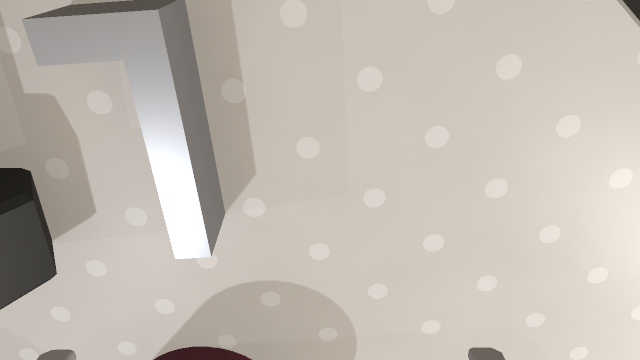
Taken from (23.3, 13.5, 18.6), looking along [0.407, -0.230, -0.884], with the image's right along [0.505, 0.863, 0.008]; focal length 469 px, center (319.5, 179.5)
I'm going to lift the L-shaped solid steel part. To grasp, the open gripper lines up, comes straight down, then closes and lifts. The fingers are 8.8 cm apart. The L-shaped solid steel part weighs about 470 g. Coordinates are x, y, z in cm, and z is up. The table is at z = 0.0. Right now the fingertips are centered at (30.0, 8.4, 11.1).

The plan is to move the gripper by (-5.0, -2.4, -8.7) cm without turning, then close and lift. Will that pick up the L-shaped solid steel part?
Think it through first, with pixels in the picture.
Open fingertips: (35, 99) and (282, 99)
Their height above the table: 2.4 cm
Way in: clear.
The fingers overlap it by 0.9 cm from their tips.
Width at the pads: 1.4 cm
Once gripped, the pads press on it about 5° from head-on.
Weight: about 470 g
Center of mass: (161, 111), 0.8 cm horizontally from the middle of where it's gripped
The pads can hold that.
Answer: Yes
